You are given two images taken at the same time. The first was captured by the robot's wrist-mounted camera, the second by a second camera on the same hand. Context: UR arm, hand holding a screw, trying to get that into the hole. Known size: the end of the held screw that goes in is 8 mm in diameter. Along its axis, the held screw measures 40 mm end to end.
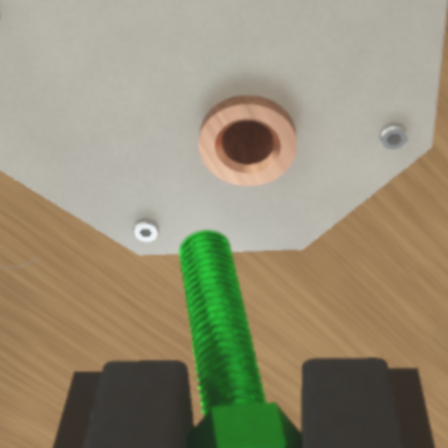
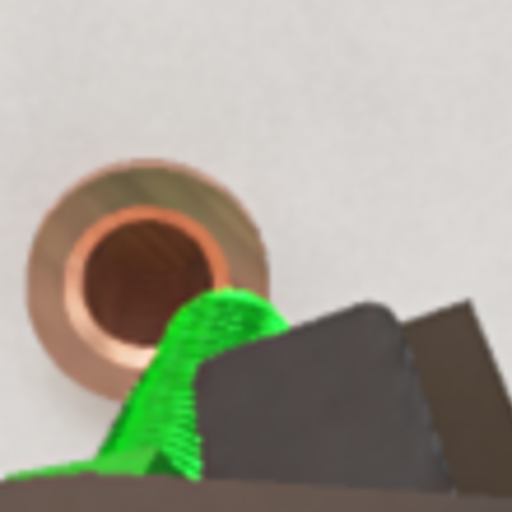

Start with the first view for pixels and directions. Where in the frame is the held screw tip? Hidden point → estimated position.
(204, 248)
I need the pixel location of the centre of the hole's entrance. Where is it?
(247, 146)
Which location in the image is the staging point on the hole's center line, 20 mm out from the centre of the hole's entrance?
(245, 222)
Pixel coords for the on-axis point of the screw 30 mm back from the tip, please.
(235, 414)
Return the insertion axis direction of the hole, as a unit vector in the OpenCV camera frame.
[0.01, -0.66, 0.75]
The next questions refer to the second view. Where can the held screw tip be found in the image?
(232, 352)
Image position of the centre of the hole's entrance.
(147, 288)
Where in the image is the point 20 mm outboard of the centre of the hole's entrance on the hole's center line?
(140, 366)
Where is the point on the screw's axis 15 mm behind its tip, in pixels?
(187, 443)
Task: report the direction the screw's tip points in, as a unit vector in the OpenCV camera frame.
[0.21, -0.32, 0.92]
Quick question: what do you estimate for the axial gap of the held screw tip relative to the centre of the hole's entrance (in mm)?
25.4 mm
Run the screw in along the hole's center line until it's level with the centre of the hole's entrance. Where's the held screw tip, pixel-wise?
(227, 254)
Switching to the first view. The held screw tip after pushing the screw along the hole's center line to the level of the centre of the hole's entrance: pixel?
(213, 149)
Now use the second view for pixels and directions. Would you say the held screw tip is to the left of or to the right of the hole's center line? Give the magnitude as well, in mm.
Right, 5.4 mm
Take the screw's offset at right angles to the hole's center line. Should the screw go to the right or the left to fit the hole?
It should go to the left.
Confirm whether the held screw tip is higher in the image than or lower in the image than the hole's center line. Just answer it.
Higher
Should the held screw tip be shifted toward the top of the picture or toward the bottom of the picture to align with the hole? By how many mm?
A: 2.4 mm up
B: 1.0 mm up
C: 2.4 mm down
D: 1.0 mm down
C
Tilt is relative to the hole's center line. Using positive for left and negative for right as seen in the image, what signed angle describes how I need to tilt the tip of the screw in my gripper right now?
10°
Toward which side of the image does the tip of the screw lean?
Right
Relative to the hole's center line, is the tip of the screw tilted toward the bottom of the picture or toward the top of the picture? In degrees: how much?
Up, 4°
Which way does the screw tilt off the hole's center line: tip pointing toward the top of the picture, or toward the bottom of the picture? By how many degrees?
Up, 4°
